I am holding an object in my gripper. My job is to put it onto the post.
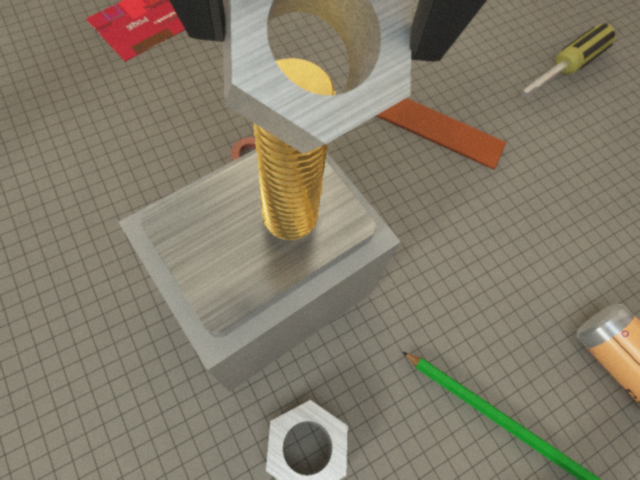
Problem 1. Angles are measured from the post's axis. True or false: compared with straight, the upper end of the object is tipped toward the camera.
True
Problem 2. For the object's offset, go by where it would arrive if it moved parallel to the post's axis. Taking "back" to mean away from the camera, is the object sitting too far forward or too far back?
too far forward
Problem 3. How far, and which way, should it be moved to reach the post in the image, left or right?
2.2 mm left
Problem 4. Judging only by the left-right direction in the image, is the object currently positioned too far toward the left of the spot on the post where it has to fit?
No
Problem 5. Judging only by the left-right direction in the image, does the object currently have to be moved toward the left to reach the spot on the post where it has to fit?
Yes
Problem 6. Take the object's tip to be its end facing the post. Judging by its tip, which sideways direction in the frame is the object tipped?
Left
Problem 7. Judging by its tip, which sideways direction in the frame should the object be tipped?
Right
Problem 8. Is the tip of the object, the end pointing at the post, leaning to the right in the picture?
No
